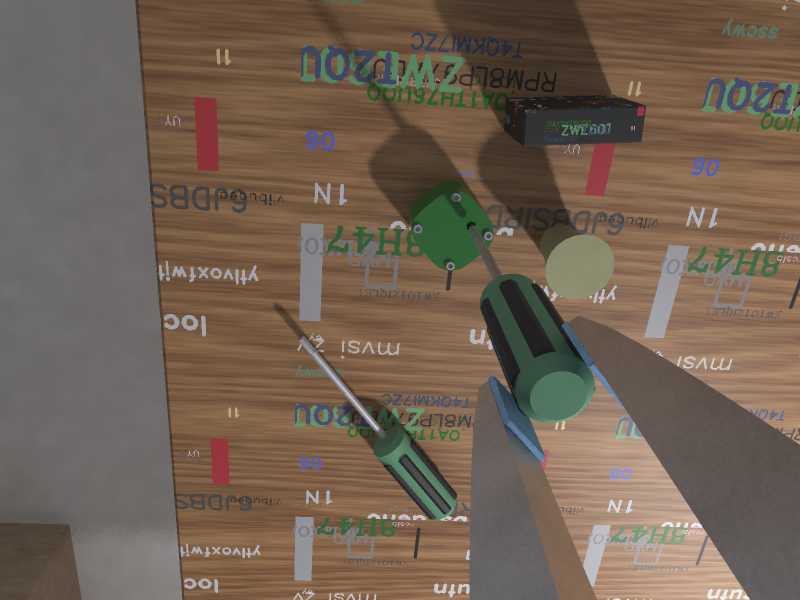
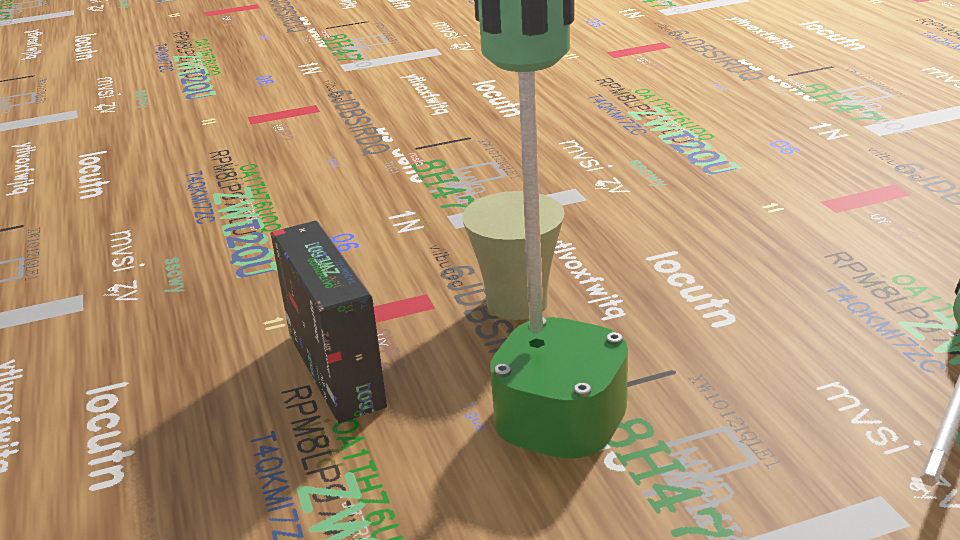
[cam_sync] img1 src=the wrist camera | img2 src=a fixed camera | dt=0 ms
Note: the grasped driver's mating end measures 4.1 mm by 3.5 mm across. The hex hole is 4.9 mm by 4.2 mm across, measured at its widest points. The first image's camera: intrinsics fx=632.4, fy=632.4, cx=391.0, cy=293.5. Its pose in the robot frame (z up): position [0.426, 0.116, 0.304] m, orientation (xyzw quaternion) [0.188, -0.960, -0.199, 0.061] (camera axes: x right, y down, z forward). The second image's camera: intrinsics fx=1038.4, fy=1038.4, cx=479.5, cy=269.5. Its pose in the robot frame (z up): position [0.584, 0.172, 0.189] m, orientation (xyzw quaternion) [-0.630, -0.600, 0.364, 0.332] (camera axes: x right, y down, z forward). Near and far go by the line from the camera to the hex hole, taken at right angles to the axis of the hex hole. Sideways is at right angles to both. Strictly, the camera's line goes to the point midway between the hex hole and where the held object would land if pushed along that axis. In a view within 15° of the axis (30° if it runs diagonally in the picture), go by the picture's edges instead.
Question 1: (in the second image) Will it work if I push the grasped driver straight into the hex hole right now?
Yes. It's lined up and straight, so push it straight in.
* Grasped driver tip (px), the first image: x=472, y=229
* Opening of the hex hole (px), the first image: x=471, y=226
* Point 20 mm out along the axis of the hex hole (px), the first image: x=478, y=240
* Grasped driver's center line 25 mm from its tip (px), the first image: x=482, y=247
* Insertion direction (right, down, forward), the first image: [-0.04, -0.41, 0.91]
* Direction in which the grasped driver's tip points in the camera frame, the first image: [-0.04, -0.41, 0.91]
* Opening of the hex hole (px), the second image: x=536, y=343
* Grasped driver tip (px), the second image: x=536, y=329
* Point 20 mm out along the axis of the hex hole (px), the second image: x=534, y=282
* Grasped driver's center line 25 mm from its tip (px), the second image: x=533, y=252
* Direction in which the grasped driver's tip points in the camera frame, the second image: [0.06, 0.86, 0.52]
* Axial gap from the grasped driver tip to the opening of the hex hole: 4.5 mm
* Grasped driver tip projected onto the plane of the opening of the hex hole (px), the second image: x=536, y=343
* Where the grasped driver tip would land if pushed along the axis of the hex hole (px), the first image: x=471, y=226
